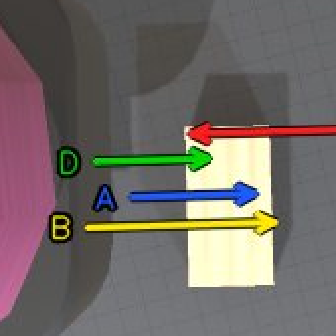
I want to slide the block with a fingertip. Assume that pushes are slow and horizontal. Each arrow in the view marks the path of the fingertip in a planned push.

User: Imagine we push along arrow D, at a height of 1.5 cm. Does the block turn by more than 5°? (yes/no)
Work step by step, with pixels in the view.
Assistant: The push goes from [95, 161] to [207, 158].
In the view, it goes mostly right.
The center of mass is at [230, 204].
The push's line passes above the center of mass.
Pushing right, above the center of mass, turns it clockwise.
Answer: yes
